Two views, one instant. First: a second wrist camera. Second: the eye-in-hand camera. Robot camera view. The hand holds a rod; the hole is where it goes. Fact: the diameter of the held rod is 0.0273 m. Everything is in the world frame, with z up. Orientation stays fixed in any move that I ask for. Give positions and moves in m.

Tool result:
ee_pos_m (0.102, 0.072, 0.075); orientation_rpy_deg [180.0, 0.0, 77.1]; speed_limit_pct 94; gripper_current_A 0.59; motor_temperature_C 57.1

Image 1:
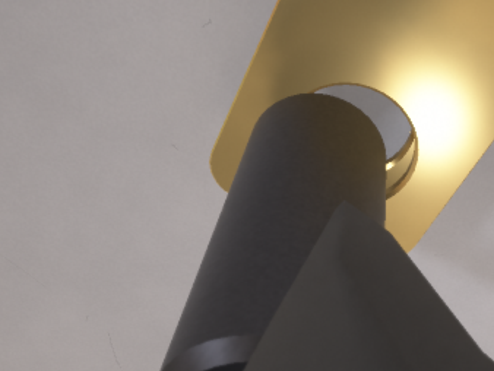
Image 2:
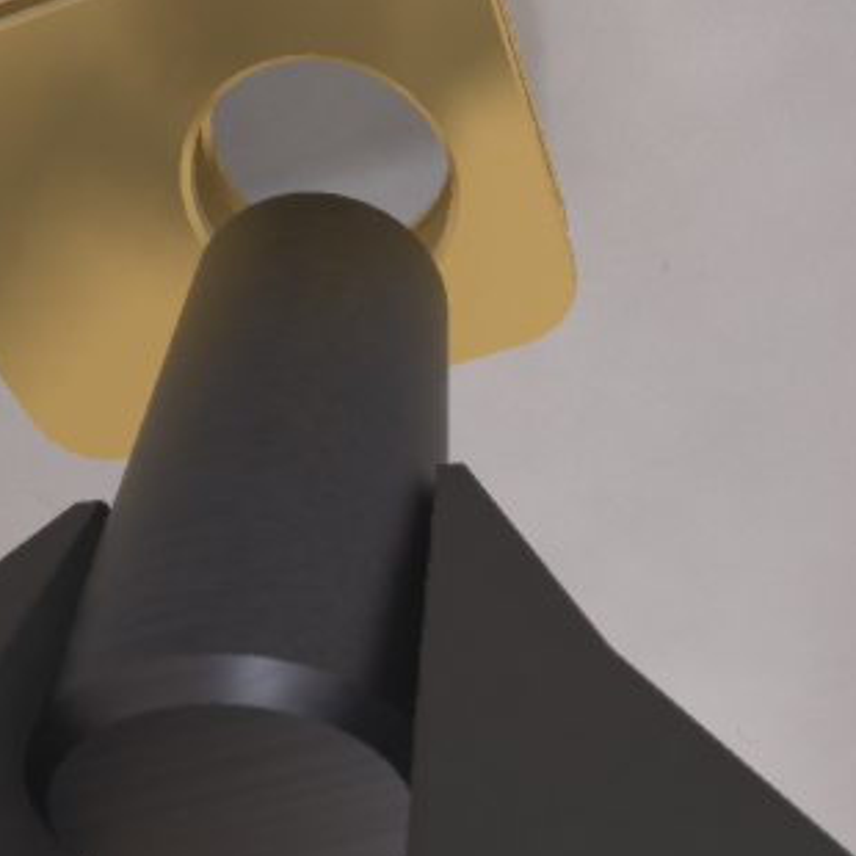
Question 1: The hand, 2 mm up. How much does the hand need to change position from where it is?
(0.000, 0.000, 0.002)
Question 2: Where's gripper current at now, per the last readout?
0.59 A
